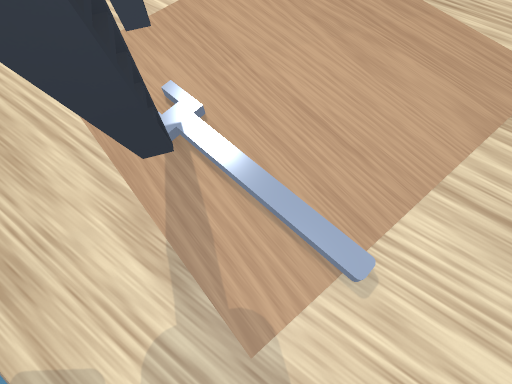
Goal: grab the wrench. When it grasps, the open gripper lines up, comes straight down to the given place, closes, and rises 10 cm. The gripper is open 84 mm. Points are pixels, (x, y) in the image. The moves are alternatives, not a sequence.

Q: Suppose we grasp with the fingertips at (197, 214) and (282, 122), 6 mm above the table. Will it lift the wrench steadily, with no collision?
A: Yes.

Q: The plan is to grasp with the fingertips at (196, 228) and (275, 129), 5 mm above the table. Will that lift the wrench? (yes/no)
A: yes

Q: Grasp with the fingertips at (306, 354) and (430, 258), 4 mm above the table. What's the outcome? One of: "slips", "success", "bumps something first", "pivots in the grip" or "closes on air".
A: closes on air

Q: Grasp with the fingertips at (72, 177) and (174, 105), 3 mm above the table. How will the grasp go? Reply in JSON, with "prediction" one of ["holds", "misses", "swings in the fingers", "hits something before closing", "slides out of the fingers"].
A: {"prediction": "hits something before closing"}

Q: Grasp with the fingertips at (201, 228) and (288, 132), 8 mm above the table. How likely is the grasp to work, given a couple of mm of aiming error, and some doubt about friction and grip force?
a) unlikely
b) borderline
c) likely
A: b

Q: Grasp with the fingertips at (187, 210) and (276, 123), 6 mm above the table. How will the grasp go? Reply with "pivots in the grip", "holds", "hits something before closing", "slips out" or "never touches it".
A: holds

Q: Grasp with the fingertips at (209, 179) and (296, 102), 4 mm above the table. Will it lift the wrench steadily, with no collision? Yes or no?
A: Yes

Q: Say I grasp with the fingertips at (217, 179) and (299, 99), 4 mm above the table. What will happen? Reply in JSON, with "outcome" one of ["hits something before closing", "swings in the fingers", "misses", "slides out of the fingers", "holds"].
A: {"outcome": "holds"}
